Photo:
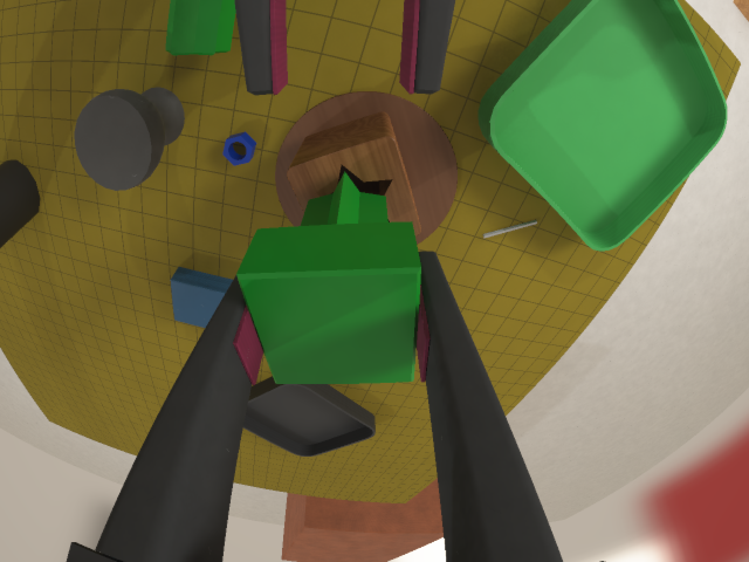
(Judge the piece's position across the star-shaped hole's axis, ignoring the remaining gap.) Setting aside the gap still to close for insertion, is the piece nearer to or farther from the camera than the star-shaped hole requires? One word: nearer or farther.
farther
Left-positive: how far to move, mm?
-3.6 mm
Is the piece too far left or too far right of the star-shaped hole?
left
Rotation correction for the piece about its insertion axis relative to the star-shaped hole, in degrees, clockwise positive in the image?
-16
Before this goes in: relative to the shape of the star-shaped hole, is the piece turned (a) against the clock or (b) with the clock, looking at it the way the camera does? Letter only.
b
